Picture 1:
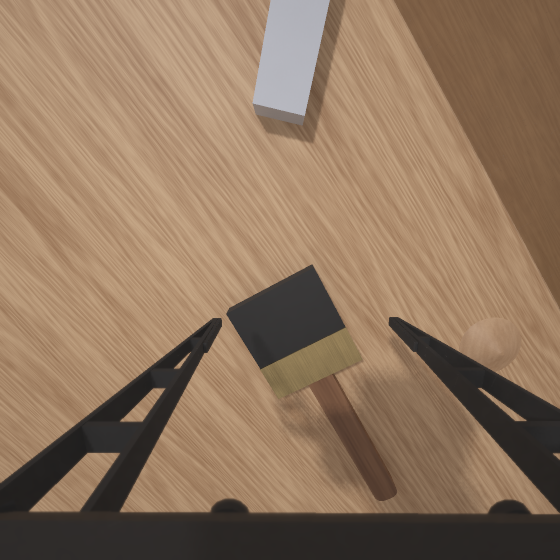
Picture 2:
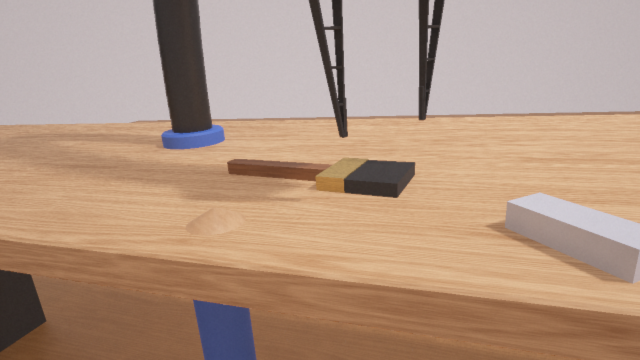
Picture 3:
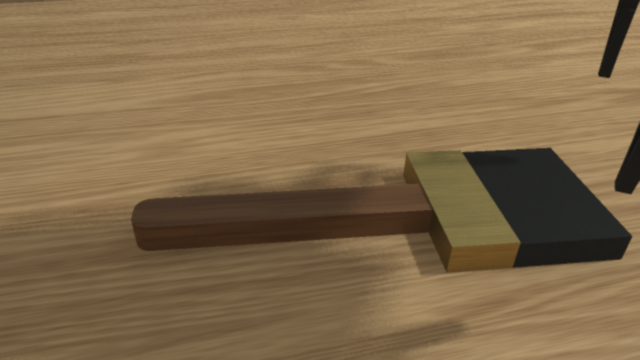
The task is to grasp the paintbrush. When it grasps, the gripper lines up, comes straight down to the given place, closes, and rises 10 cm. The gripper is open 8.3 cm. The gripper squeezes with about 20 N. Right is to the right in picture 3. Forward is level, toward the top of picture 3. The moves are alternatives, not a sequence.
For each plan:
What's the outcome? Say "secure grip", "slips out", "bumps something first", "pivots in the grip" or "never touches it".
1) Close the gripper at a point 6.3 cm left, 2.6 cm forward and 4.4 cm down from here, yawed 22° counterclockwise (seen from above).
secure grip
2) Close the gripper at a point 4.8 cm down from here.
slips out
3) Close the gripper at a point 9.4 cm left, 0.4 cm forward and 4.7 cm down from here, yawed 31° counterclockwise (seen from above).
secure grip
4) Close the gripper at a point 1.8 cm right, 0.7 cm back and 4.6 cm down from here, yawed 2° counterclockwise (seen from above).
slips out
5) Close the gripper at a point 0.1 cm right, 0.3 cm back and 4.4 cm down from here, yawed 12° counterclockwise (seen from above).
bumps something first
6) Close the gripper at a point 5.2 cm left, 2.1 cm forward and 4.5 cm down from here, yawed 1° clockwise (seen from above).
secure grip
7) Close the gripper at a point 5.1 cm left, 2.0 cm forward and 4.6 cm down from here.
secure grip
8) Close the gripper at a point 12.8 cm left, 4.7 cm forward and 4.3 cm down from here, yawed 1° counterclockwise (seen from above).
bumps something first
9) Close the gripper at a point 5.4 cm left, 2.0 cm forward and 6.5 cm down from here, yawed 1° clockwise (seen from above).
bumps something first
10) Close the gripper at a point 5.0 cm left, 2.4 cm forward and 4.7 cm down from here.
secure grip
